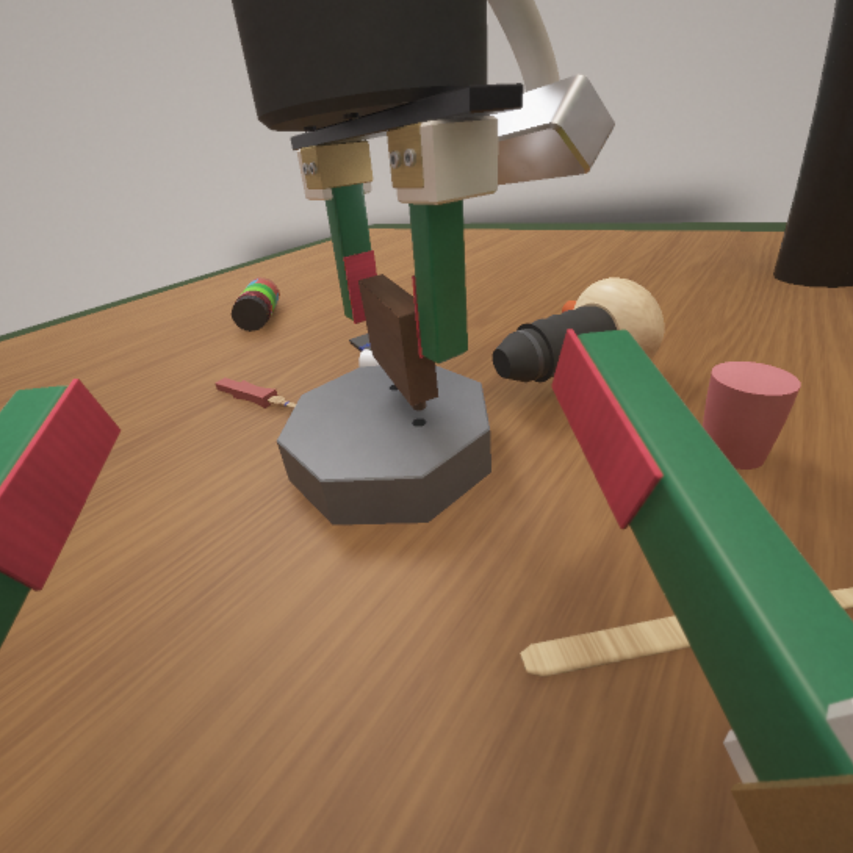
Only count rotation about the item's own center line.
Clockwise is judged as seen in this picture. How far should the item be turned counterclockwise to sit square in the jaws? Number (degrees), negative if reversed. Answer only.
13

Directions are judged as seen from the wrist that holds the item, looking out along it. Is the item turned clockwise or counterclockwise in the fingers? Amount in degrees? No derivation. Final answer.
Clockwise, 13 degrees

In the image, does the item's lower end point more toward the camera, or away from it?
Away

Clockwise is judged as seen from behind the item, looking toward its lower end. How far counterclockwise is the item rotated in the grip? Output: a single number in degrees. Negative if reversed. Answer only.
-13
